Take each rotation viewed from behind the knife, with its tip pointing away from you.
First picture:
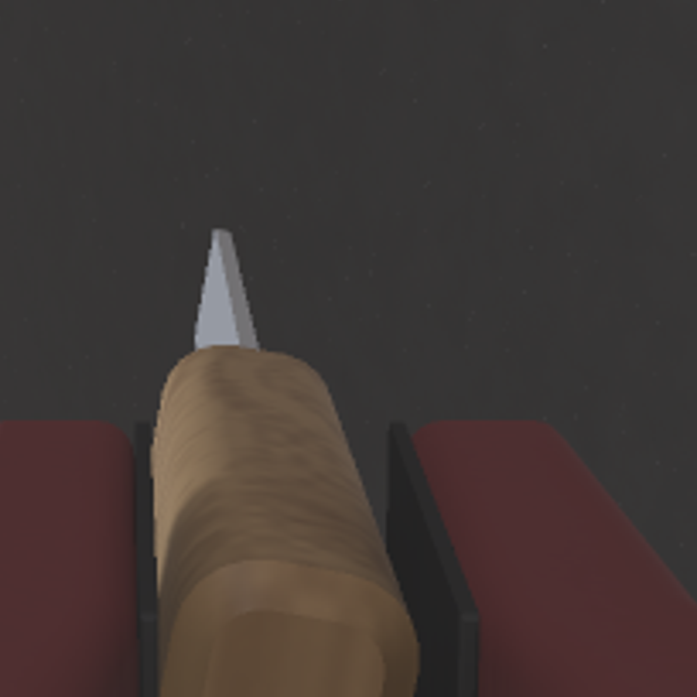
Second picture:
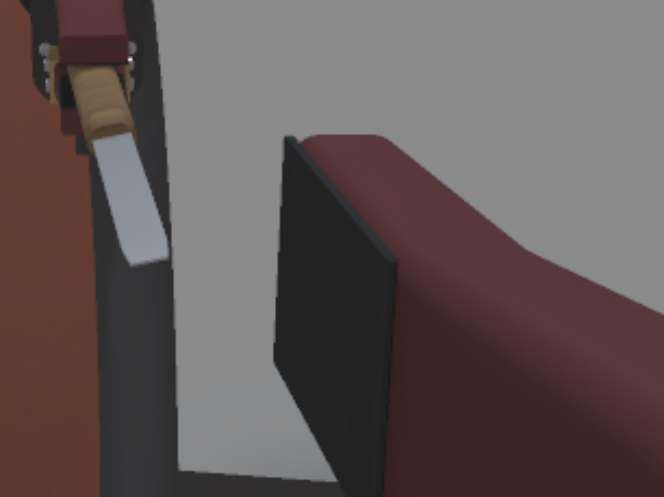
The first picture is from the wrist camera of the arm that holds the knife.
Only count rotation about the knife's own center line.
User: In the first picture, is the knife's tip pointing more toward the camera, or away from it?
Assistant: away

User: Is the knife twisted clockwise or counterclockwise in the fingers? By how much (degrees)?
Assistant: clockwise, 10 degrees

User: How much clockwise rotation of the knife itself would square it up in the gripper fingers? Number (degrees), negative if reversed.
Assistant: -10
